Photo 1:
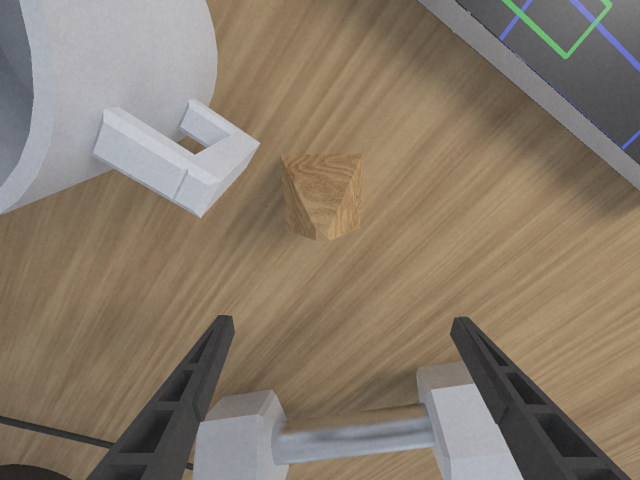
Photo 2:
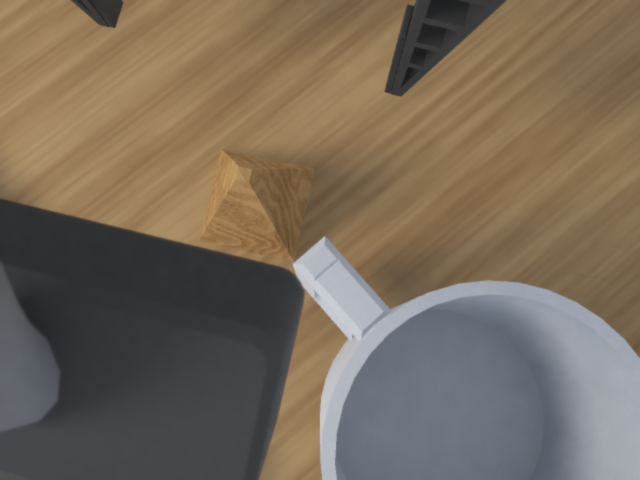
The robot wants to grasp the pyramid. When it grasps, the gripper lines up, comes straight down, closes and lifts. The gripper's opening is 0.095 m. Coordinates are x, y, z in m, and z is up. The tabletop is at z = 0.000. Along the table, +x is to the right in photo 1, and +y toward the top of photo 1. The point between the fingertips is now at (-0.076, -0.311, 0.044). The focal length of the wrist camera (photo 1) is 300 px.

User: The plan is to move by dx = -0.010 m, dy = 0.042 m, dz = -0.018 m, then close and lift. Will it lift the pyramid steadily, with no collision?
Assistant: Yes
